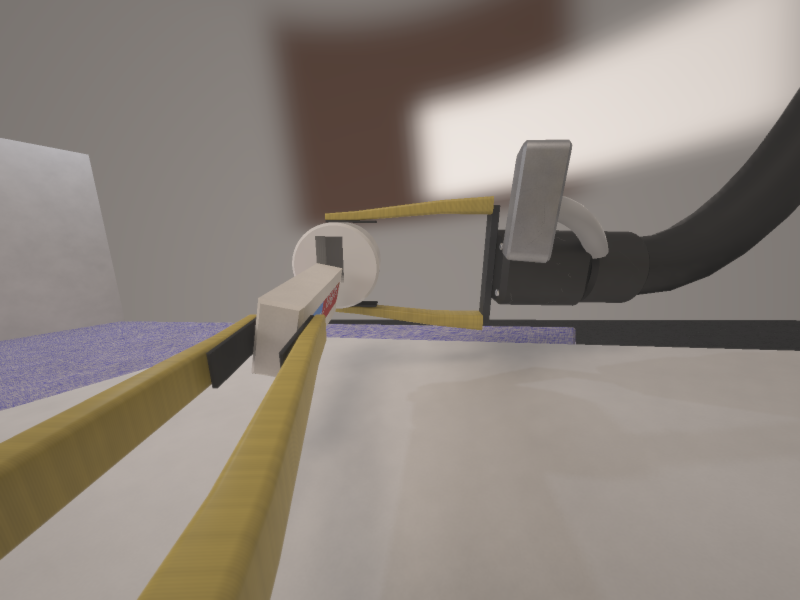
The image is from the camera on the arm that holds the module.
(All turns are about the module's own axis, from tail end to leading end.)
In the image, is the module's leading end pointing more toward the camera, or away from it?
away

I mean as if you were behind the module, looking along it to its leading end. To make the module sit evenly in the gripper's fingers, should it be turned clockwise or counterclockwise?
counterclockwise

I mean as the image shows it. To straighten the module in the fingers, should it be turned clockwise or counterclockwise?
counterclockwise
